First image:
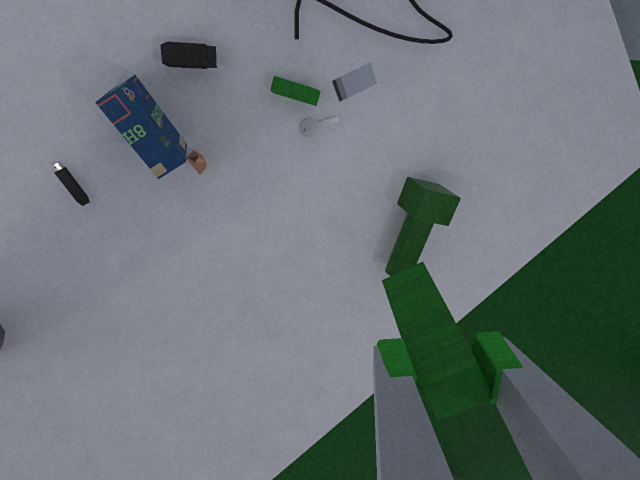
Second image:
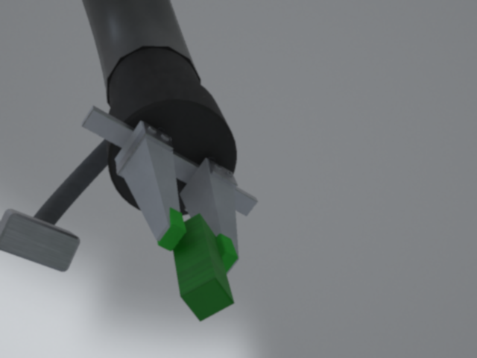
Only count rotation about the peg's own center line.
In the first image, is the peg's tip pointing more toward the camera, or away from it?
away
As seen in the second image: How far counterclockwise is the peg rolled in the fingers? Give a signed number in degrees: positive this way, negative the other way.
-26
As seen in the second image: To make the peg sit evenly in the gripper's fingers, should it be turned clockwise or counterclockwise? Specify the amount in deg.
counterclockwise, 26 deg
